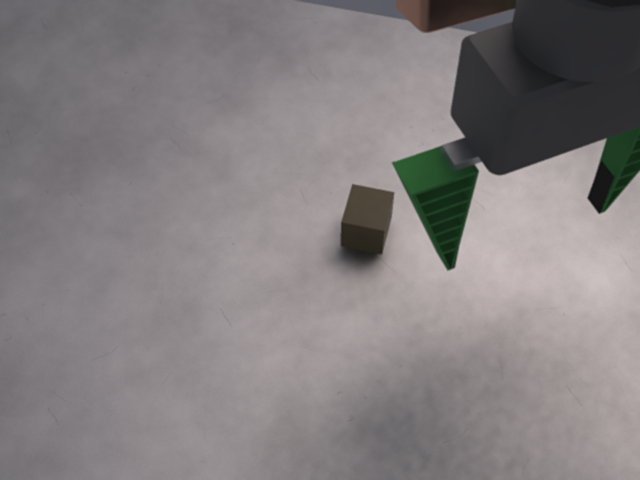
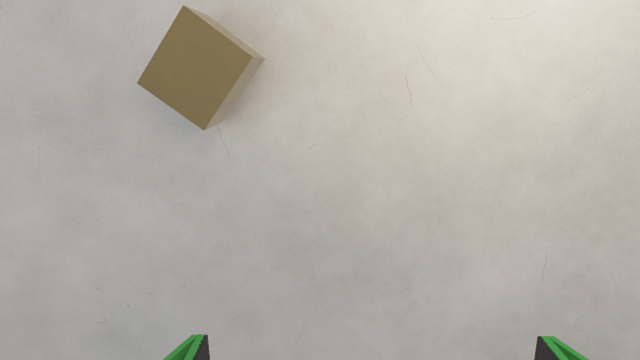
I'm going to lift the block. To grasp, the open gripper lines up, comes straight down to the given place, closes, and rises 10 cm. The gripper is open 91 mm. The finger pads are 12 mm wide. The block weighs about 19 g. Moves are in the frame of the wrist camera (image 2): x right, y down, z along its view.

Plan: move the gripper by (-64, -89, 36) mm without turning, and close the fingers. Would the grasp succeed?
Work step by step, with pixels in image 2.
Open fingertips: (63, 73) and (307, 69)
Their height above the table: 11 mm
Way in: clear.
The fingers overlap it by 14 mm from their tips.
Width at the pads: 39 mm
Once gripped, the pads press on it head-on.
Weight: about 19 g
Center of mass: (205, 70), 0 mm horizontally from the middle of where it's gripped
The pads can hold that.
Answer: Yes

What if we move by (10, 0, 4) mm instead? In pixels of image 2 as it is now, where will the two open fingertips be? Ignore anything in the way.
(248, 347) and (563, 349)

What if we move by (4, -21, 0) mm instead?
(222, 280) and (547, 280)
